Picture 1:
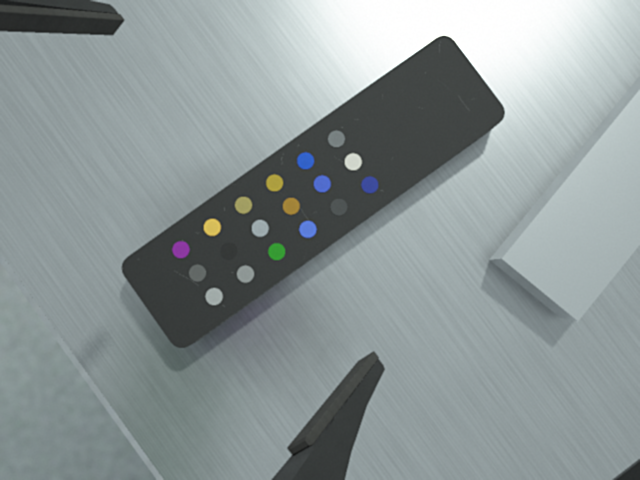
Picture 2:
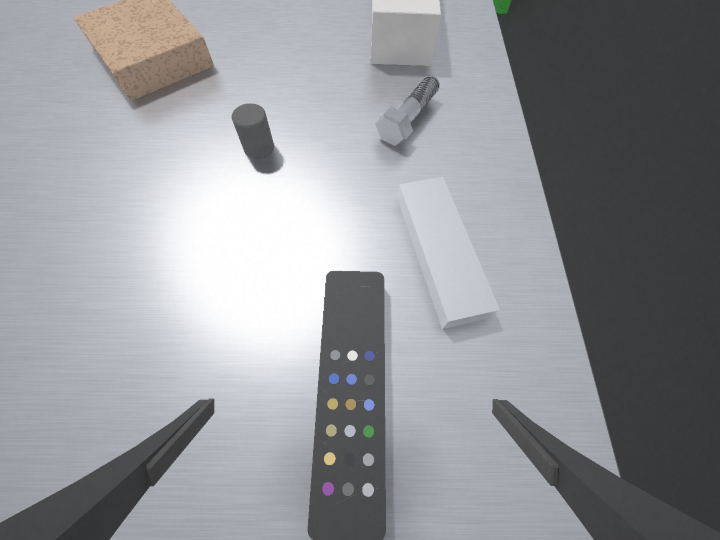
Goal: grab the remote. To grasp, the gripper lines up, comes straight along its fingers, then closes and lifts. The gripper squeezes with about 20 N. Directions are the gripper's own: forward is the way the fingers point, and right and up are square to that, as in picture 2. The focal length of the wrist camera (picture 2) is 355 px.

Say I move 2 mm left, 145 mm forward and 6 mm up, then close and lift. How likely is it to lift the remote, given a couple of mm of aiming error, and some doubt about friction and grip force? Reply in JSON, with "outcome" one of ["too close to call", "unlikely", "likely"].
{"outcome": "likely"}
